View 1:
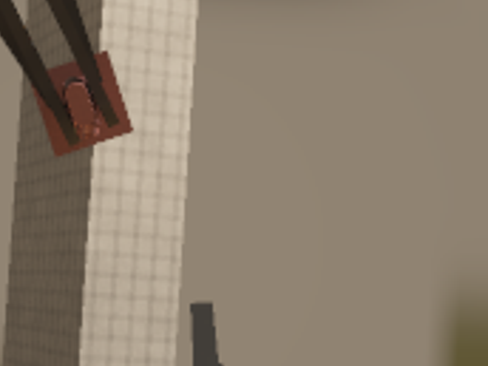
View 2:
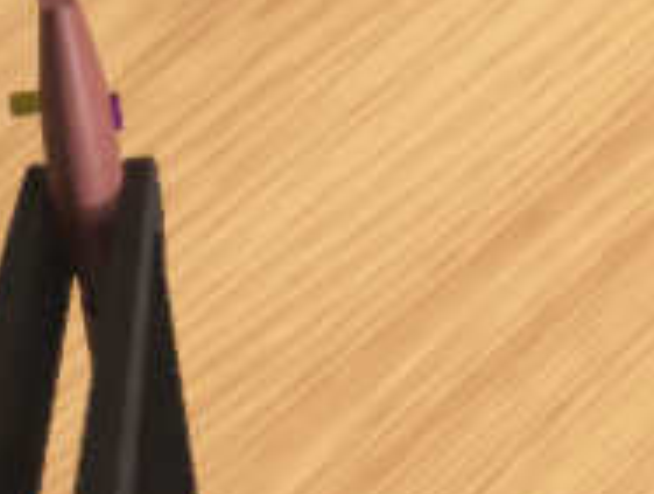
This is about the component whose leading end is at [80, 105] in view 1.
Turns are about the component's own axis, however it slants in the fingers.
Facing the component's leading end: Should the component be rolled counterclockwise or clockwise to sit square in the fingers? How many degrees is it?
8° counterclockwise
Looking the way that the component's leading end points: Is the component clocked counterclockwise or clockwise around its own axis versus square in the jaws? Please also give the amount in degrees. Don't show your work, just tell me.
8° counterclockwise
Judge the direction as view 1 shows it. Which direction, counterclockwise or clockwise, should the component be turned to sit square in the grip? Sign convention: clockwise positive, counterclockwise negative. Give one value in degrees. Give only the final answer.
-8
